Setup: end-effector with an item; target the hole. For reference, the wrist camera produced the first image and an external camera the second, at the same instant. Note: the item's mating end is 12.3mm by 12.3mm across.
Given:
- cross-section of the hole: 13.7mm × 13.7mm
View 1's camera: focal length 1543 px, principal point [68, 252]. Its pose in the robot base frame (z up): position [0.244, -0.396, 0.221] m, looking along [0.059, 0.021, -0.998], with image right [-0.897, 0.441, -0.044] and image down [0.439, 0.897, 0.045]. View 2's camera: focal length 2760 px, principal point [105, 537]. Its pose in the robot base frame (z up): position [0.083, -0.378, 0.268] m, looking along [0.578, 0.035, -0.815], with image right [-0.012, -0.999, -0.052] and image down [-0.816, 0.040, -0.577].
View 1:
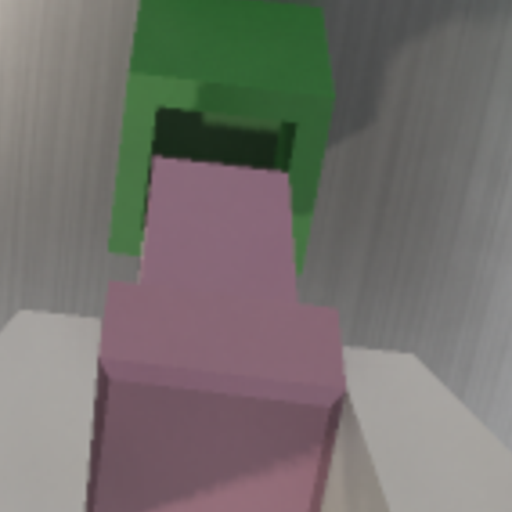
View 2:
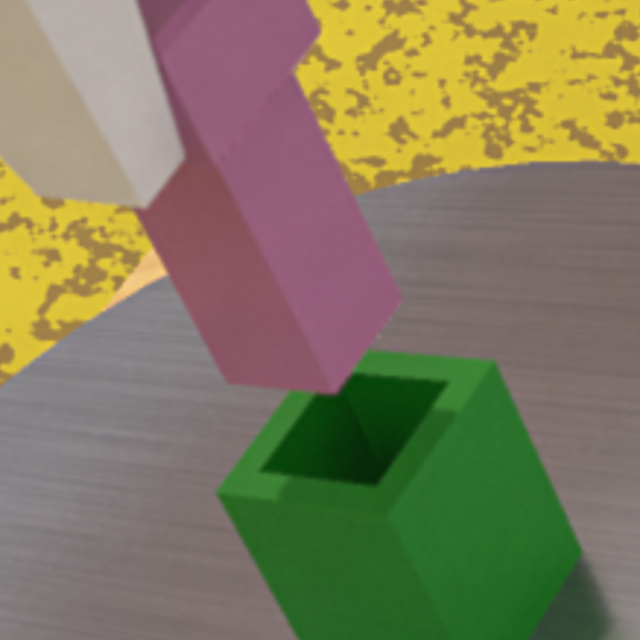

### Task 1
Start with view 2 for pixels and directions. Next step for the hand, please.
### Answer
It's lined up and straight, so push it straight in.
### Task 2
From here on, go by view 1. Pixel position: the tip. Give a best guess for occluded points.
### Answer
[212, 220]
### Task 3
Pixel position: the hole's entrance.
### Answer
[217, 177]
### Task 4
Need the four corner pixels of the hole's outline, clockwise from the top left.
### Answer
[156, 106], [297, 122], [275, 246], [140, 229]
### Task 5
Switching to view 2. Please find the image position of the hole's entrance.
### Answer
[353, 426]
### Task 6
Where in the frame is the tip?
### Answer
[318, 348]
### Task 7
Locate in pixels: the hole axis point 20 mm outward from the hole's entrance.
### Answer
[268, 260]
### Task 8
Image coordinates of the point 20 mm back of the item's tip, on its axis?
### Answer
[229, 174]
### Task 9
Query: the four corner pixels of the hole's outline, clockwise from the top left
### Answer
[332, 370], [450, 381], [376, 486], [258, 472]
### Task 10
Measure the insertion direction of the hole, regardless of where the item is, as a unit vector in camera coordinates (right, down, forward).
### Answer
[0.42, 0.70, 0.57]
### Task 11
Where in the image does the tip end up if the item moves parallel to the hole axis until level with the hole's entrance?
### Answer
[356, 423]
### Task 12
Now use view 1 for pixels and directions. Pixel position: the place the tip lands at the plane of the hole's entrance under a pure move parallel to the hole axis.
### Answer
[213, 176]
